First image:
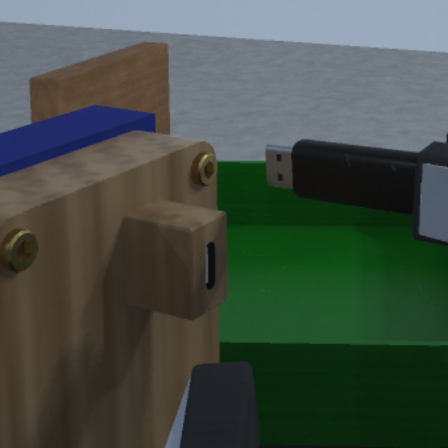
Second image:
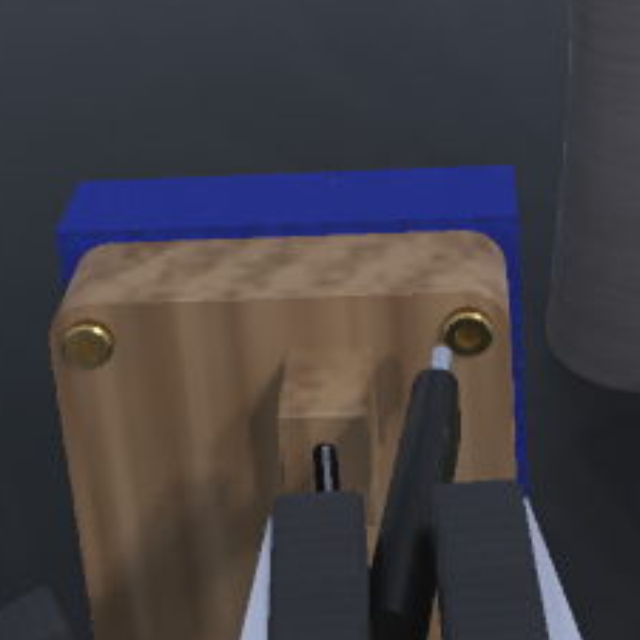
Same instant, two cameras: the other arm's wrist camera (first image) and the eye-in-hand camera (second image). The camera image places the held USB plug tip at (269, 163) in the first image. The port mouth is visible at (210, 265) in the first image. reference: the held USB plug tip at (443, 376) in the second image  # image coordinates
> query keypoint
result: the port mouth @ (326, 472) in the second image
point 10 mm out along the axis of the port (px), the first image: (258, 276)
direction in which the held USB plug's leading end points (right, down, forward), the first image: [-0.83, -0.05, 0.55]
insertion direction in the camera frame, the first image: [-0.88, -0.09, 0.46]
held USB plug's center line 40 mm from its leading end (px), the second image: (401, 590)
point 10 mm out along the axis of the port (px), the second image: (320, 524)
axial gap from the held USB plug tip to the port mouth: 2.9 mm
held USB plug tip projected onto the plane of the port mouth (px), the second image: (443, 362)
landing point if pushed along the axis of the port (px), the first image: (256, 161)
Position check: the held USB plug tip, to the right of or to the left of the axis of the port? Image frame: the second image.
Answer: right
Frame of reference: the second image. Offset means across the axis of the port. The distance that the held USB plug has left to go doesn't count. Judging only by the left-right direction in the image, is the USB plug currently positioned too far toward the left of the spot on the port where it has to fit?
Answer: No
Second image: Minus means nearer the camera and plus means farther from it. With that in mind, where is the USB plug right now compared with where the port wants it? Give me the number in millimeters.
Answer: -16.7 mm
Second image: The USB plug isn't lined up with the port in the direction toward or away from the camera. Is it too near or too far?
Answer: Too near
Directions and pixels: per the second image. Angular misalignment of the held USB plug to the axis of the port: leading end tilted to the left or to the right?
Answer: right
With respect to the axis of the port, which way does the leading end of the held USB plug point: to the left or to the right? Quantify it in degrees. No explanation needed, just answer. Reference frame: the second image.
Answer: right, 6 deg
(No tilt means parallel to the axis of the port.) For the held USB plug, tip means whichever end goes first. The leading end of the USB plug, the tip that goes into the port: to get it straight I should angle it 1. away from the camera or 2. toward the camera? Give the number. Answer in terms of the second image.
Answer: 2
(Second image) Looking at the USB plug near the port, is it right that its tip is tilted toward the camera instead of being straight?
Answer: No
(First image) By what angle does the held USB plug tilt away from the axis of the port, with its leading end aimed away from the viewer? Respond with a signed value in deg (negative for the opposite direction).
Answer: 7
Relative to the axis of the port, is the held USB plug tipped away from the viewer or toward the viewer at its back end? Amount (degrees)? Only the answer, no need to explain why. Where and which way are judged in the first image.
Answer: toward, 7 deg
